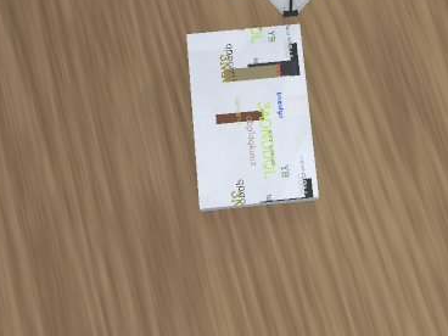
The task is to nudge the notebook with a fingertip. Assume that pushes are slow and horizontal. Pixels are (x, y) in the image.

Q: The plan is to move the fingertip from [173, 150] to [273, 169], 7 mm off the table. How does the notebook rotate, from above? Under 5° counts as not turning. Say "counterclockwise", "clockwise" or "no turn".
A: counterclockwise
